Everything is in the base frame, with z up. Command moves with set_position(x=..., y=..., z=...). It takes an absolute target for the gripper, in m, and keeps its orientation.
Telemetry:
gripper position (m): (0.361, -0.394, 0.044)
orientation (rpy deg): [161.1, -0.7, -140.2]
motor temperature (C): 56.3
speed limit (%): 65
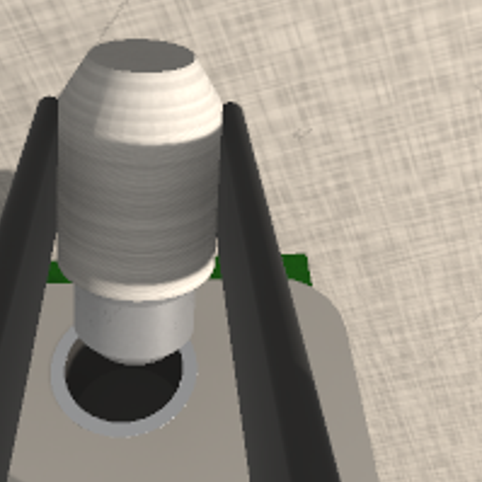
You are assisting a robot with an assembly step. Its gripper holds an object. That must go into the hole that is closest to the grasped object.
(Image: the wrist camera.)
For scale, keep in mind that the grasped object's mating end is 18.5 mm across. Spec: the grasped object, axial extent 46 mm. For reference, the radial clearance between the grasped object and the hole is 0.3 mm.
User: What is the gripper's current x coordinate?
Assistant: 0.361 m
